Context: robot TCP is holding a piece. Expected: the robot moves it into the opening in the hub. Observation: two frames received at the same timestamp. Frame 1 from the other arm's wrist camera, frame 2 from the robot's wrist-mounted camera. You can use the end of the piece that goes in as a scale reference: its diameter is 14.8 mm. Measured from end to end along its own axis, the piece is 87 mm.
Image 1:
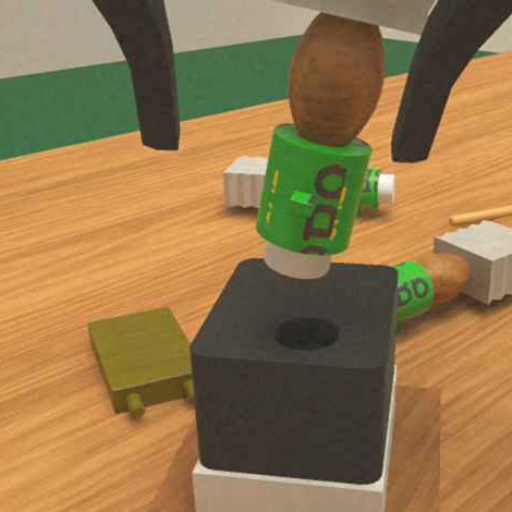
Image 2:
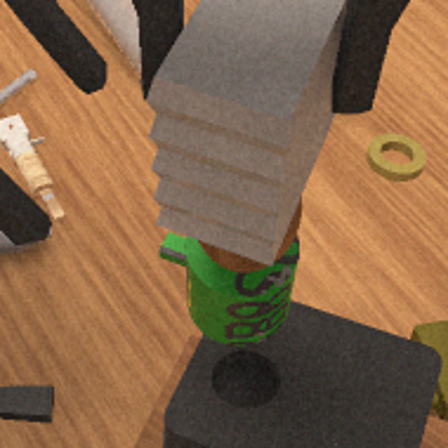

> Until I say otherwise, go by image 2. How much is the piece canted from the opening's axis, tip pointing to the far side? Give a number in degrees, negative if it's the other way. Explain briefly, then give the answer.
Tip at (237, 314)
50 mm back along its center line: (248, 180)
If it were straight, that would be at (260, 133)
The difference has a component of 43.3 px to the near side
At about 4.08 px/mm, that's 43.3 / 4.08 = 10.6 mm
Its upper end leans asin(10.6 / 50) = 12° that way, so its tip points to the far side
So: 12
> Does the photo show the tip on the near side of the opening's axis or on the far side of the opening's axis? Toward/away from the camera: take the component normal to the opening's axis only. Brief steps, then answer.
Image 2: tip at (237, 314), opening at (246, 378)
Image 1: tip at (295, 264), opening at (306, 333)
Let g be the gap along the axis, d the offset away from image 2's camera, and s the offset to the right in image 2
s ≈ -3.9 mm
In image 2 it looks 13.0 mm out along the axis: 0.55 g + 0.83 d + 0.01 s = 13.0
In image 1 it looks 15.3 mm out along the axis: 0.87 g - 0.03 d + 0.49 s = 15.3
Solving: g = 19.9 mm, d = 2.5 mm
So: Far side
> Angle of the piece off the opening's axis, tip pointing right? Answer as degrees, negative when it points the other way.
1
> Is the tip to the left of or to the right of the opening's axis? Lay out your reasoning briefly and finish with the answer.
Tip at (237, 314), opening at (246, 378)
Gap along the axis ≈ 19.9 mm
Pushed straight in, it lands at (230, 367)
Its miss has a component of 17.2 px left
Scale that way ≈ 4.43 px/mm
Offset = 17.2 / 4.43 = 3.9 mm
So: Left
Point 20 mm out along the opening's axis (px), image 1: (305, 256)
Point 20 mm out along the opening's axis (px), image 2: (254, 326)
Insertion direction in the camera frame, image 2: [-0.12, 0.67, 0.73]
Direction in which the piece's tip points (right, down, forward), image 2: [-0.08, 0.51, 0.86]
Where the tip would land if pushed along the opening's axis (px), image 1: (297, 342)
